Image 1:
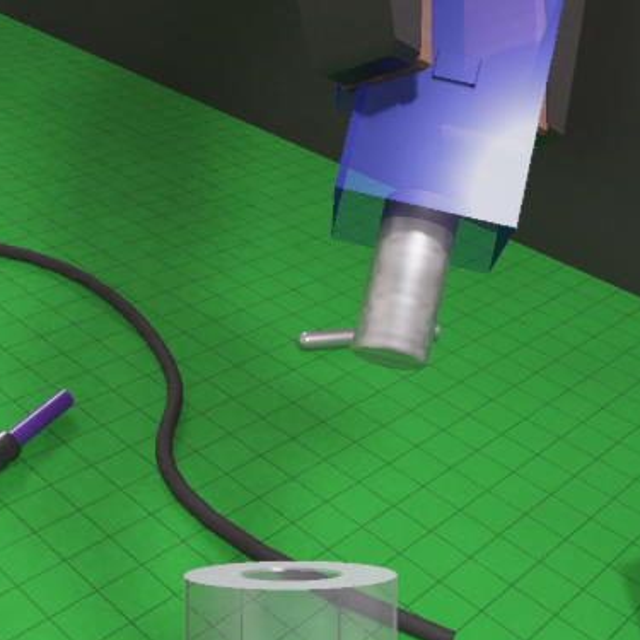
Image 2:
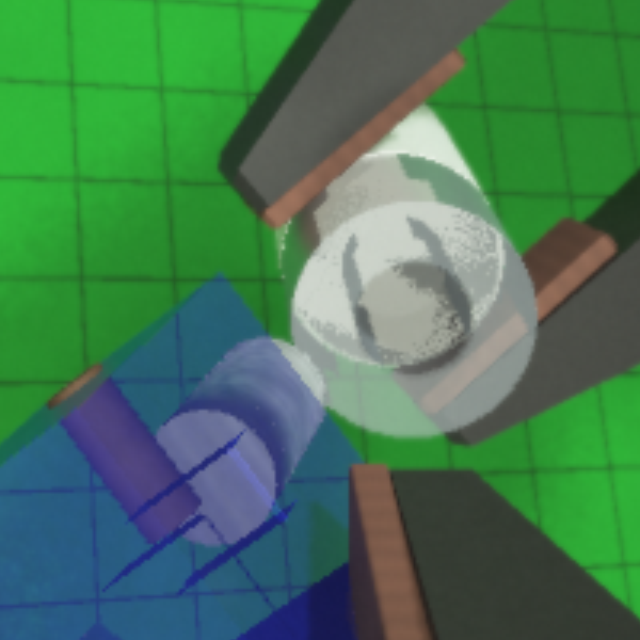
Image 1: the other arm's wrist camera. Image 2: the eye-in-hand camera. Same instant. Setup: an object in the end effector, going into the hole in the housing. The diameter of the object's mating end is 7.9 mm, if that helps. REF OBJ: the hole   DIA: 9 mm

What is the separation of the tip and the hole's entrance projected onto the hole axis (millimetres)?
20.2
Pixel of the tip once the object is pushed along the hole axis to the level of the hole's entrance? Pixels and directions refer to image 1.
(388, 562)
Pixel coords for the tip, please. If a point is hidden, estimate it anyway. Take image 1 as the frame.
(388, 359)
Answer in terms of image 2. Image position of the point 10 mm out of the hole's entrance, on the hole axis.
(431, 368)
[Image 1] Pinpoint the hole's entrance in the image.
(290, 573)
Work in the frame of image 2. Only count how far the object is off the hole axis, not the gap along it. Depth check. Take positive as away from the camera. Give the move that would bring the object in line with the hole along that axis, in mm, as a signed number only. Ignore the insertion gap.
+5.0
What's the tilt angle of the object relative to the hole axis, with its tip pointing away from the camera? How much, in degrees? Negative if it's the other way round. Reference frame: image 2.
9
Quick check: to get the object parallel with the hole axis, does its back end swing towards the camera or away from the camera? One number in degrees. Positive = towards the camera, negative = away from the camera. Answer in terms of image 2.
-9
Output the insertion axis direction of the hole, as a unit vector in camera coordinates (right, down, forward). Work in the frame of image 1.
[0.00, 1.00, -0.04]
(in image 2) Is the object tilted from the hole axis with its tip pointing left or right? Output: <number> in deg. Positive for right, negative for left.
13
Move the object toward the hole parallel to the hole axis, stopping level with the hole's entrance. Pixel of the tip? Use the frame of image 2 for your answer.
(256, 294)
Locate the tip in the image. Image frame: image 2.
(268, 394)
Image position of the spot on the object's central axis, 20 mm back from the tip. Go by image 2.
(194, 498)
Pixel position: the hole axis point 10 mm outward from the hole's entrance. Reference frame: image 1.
(291, 463)
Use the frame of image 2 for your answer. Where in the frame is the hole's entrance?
(414, 320)
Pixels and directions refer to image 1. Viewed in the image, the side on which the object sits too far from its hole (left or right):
Right
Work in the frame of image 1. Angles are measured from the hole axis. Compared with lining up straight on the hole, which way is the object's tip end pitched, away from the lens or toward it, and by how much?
Toward the lens, 8°
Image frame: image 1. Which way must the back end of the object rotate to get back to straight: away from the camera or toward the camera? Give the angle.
Toward the camera, 8°
